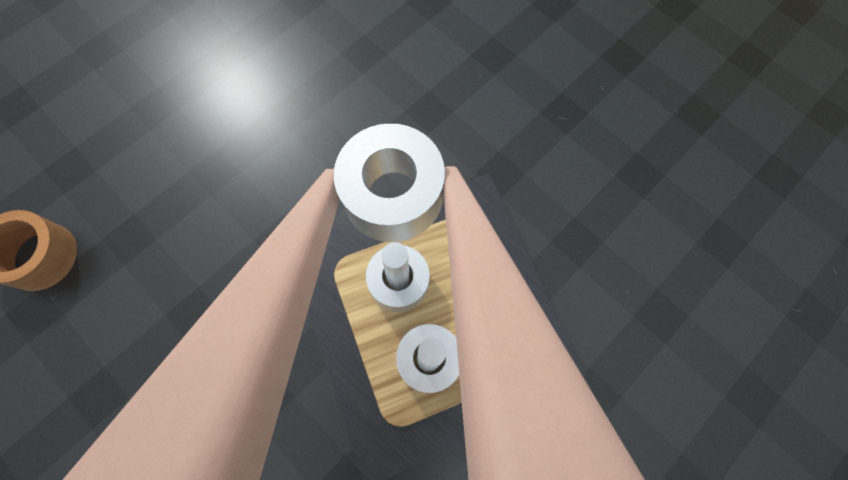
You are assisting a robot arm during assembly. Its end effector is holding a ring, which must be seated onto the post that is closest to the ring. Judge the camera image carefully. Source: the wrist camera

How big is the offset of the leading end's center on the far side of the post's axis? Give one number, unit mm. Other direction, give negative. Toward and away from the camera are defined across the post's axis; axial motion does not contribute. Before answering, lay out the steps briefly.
Leading end at x=393, y=195, post at x=394, y=255
Gap along the axis ≈ 49.2 mm
Pushed straight on, it lands at x=398, y=244
Its miss has a component of 9.8 px further from the camera
Scale that way ≈ 2.48 px/mm
Offset = 9.8 / 2.48 = 4.0 mm
So: 4.0

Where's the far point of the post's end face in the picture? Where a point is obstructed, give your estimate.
x=393, y=242

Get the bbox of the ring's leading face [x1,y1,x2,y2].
[343, 150, 442, 242]

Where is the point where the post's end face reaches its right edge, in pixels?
x=408, y=253

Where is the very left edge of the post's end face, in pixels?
x=381, y=256

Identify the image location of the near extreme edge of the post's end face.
x=396, y=267

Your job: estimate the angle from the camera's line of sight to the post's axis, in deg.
16°

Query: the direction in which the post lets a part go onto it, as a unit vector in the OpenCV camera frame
[-0.02, 0.30, 0.95]

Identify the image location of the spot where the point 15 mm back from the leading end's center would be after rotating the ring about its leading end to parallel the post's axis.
x=390, y=172

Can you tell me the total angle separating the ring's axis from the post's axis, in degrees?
2°
